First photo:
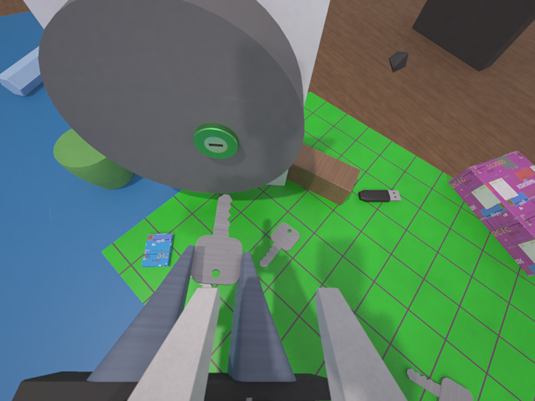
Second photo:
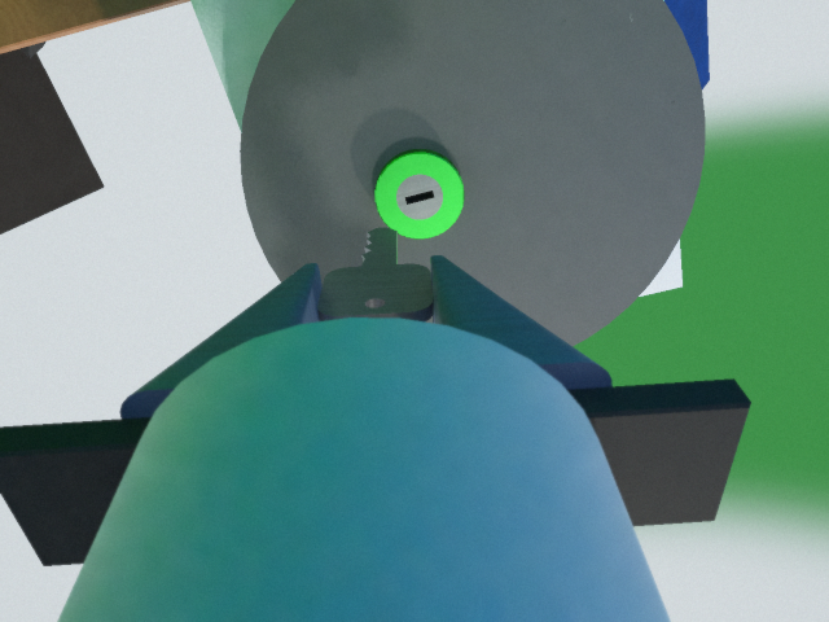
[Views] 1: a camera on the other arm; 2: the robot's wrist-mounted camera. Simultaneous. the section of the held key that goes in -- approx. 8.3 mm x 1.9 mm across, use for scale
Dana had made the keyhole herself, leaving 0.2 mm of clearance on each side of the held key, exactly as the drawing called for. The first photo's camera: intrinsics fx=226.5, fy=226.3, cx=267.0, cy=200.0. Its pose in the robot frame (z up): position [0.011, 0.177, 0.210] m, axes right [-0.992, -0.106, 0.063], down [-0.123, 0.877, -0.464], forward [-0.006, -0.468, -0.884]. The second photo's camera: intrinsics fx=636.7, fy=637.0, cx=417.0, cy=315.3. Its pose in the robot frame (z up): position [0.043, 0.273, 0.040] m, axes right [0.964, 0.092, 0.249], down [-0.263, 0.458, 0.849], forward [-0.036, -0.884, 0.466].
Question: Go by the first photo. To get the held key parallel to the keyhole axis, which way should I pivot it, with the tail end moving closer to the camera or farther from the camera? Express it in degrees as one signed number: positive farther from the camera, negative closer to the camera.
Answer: 0
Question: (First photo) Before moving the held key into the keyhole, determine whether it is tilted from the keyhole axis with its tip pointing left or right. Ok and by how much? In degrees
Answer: 0 degrees
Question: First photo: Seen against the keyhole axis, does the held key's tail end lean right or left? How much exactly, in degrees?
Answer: 0 degrees
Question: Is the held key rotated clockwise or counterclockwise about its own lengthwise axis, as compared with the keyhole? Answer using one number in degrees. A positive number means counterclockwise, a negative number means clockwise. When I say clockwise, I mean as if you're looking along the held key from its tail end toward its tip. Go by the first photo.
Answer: -12
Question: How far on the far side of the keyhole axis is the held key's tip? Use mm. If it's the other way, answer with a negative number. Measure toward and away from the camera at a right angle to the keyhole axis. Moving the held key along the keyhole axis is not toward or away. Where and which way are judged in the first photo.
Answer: 2
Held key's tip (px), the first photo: (226, 195)
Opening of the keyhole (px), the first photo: (215, 145)
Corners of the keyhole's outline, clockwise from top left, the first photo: (208, 143), (222, 144), (223, 146), (209, 145)
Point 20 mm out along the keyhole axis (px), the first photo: (211, 171)
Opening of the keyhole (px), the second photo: (419, 197)
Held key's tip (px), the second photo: (381, 231)
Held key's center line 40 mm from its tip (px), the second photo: (376, 301)
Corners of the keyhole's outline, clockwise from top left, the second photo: (404, 197), (432, 190), (434, 197), (406, 204)
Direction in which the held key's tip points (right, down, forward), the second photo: [-0.02, -0.48, 0.88]
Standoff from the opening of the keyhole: 33 mm
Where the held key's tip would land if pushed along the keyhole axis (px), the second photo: (384, 192)
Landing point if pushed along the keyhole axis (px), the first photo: (232, 150)
